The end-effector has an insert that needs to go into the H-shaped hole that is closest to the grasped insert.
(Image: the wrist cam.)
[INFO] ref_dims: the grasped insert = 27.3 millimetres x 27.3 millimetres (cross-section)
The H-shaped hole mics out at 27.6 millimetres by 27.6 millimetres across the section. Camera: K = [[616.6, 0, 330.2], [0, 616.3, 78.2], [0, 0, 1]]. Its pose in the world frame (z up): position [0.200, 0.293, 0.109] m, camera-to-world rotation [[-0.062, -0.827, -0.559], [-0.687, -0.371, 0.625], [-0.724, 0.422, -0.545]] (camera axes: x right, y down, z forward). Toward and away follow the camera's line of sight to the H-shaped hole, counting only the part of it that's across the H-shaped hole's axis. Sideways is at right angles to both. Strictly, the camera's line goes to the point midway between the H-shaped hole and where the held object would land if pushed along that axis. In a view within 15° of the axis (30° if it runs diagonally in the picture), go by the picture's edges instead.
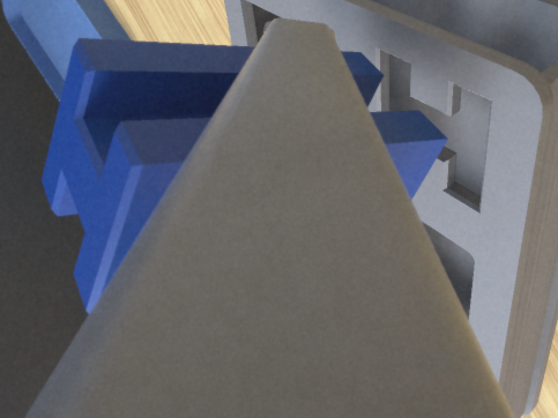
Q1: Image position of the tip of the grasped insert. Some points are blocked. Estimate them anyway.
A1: [374, 148]
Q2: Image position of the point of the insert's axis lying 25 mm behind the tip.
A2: [270, 157]
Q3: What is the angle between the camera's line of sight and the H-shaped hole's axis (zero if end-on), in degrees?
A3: 52
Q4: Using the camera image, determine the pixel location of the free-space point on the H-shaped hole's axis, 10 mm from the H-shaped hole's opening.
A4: [395, 152]
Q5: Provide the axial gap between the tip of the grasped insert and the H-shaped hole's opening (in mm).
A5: 13.7
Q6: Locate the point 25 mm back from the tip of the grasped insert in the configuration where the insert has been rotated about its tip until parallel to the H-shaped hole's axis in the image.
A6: [276, 216]
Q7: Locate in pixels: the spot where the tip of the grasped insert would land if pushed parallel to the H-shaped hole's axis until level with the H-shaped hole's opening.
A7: [419, 116]
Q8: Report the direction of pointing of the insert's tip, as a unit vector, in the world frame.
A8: [-0.42, -0.12, -0.90]
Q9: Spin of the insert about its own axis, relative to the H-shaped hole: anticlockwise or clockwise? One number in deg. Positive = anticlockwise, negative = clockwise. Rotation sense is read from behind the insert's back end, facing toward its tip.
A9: -12
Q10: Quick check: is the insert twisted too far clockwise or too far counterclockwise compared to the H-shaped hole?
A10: clockwise
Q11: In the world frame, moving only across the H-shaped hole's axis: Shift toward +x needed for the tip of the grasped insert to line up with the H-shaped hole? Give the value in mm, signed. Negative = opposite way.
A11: -2.3
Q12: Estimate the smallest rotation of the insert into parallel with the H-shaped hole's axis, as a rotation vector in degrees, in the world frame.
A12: [7, -25, 0]
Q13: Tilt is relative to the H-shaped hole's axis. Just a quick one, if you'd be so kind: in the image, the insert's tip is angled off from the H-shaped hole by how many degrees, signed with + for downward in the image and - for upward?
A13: +21°
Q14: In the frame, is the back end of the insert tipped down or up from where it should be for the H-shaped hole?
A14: up
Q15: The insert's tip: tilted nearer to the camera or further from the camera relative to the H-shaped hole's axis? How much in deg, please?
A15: 16 deg further
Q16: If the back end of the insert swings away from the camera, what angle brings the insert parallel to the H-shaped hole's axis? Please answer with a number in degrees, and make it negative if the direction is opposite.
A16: +16
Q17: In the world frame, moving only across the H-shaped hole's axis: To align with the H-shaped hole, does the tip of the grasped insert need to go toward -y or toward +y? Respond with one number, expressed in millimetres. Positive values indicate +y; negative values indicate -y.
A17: -2.2
